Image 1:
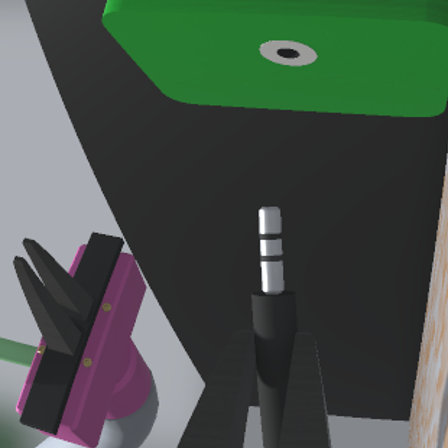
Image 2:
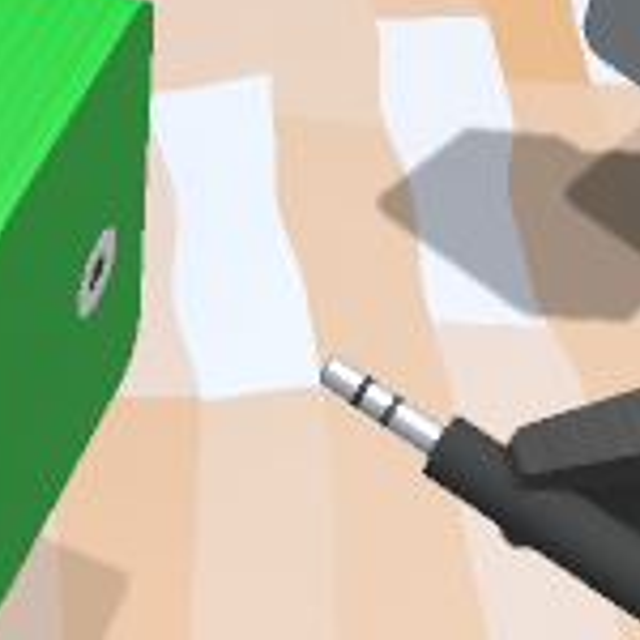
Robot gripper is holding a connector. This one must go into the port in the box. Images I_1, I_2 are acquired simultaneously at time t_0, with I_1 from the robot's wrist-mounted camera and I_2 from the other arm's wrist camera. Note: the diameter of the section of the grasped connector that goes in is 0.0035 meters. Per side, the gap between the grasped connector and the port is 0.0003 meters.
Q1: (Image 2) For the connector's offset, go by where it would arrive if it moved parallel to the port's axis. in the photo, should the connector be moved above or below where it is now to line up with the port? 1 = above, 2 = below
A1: 1

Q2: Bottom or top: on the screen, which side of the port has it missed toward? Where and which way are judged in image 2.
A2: bottom

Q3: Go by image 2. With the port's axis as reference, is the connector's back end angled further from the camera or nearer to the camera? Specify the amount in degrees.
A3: nearer, 3°

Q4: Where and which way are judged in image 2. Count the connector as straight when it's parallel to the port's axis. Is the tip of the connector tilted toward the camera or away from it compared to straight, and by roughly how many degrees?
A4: Away from the camera, 3°

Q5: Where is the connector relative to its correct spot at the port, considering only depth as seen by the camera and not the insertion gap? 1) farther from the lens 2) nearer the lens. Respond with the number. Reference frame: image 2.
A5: 2

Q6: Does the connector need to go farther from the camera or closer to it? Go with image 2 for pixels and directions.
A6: Farther from the camera, by 0.8 mm.
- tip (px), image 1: (269, 207)
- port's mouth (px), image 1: (288, 53)
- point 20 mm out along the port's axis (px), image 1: (273, 165)
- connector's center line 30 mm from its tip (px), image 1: (279, 387)
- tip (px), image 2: (326, 367)
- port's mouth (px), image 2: (97, 272)
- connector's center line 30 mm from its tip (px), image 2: (579, 537)
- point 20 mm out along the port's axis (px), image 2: (269, 336)
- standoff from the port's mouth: 26.7 mm
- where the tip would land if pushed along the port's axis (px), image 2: (92, 279)
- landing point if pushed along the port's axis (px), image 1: (289, 56)

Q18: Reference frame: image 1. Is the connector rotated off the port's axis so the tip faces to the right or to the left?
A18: left

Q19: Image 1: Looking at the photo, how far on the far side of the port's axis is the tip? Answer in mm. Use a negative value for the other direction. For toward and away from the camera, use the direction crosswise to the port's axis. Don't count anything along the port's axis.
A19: 1.1
